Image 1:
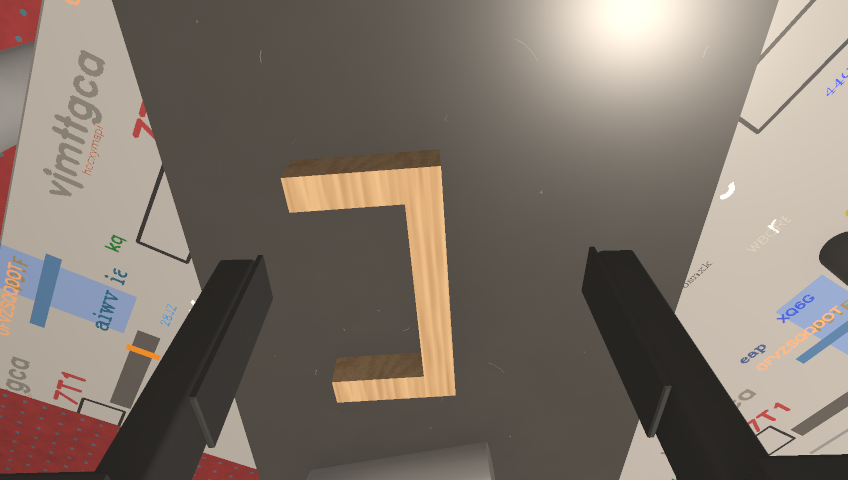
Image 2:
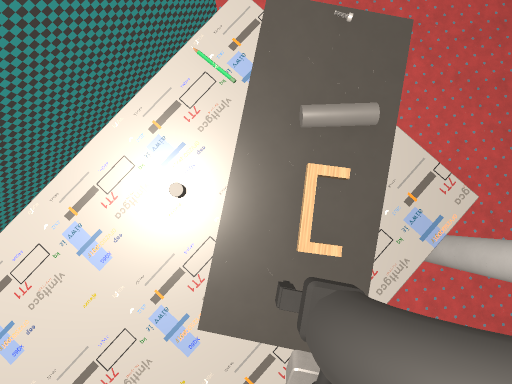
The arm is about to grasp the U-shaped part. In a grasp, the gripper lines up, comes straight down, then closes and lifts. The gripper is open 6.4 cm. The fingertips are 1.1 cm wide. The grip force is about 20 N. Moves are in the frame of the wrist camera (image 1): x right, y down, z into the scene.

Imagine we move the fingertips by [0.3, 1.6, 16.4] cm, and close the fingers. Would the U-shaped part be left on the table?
Yes
